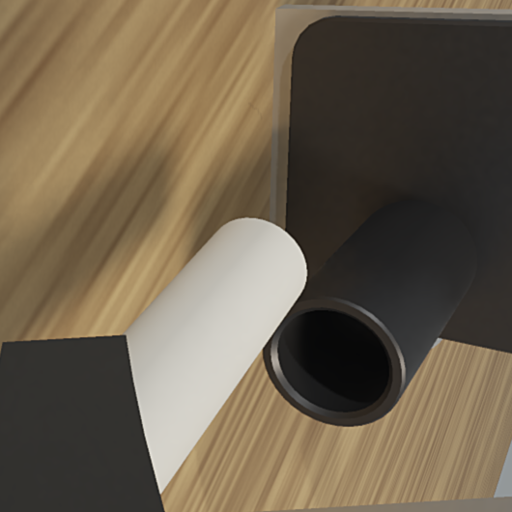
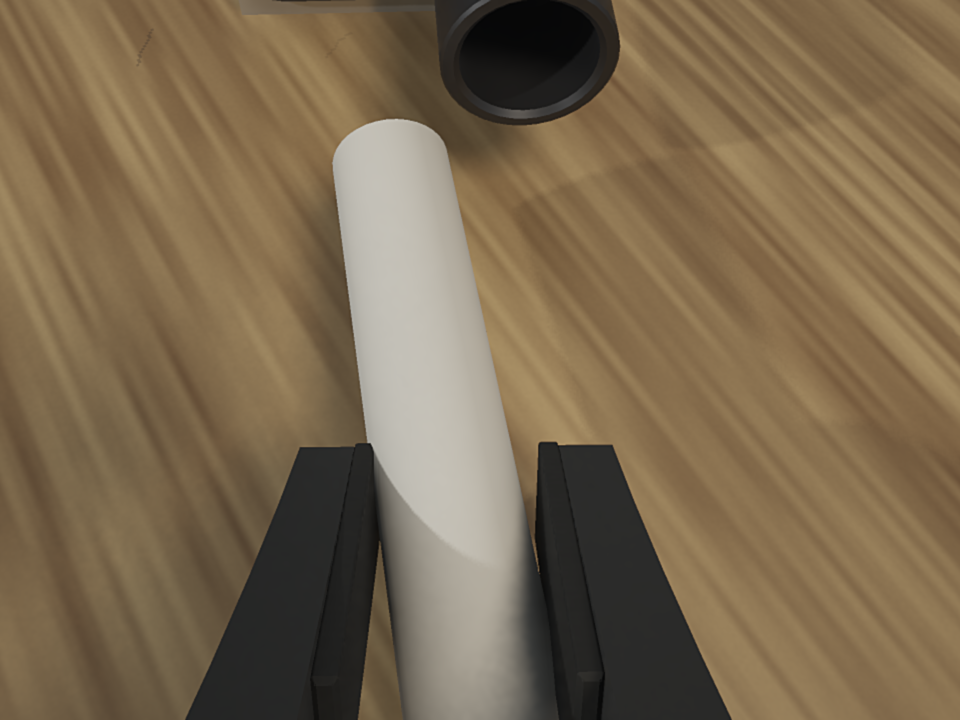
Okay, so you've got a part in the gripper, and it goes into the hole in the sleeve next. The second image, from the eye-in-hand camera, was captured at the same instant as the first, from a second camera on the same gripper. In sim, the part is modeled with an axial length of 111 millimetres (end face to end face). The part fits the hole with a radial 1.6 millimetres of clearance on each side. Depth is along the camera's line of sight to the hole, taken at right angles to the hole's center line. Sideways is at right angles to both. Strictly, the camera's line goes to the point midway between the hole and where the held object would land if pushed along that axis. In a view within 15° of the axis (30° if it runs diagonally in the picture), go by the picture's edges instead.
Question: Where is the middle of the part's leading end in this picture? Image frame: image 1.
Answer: (256, 265)
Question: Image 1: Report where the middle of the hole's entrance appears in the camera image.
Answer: (329, 364)
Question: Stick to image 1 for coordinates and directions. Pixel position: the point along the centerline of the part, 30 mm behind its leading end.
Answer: (168, 374)
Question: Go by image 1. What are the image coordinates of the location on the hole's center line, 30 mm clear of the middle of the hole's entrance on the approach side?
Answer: (252, 462)
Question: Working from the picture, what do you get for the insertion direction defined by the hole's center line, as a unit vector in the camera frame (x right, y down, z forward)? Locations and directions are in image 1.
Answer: [0.55, -0.44, 0.71]
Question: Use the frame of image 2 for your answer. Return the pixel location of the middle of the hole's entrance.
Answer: (530, 63)
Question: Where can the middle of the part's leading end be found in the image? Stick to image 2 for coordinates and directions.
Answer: (390, 162)
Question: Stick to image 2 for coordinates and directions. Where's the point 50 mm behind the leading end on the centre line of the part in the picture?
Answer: (447, 494)
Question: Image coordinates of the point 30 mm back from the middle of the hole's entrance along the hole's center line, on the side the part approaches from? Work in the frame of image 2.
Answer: (557, 243)
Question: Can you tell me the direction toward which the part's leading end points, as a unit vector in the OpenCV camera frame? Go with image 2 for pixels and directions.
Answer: [-0.18, -0.84, 0.51]
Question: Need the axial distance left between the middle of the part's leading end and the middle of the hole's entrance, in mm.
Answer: 8.0 mm
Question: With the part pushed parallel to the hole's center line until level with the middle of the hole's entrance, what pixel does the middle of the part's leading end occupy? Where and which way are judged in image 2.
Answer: (388, 119)
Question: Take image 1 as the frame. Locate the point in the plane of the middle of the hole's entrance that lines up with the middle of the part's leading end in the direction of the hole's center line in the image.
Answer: (277, 246)
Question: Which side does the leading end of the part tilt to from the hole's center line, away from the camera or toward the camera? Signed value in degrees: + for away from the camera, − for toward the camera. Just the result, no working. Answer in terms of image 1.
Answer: -3
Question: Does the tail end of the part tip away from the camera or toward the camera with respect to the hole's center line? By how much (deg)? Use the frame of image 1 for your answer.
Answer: Away, 3 degrees
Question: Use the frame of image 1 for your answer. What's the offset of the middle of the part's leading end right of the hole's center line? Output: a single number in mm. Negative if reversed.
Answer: -19.1
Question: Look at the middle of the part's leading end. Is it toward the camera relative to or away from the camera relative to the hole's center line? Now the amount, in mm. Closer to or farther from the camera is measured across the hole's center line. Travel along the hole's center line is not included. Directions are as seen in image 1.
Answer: Toward, 10.6 mm
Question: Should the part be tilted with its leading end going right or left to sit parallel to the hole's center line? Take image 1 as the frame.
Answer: Right
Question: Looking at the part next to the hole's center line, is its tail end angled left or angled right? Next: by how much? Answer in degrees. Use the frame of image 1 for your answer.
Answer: Right, 5 degrees
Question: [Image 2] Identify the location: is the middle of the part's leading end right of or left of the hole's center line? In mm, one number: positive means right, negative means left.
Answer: -20.3
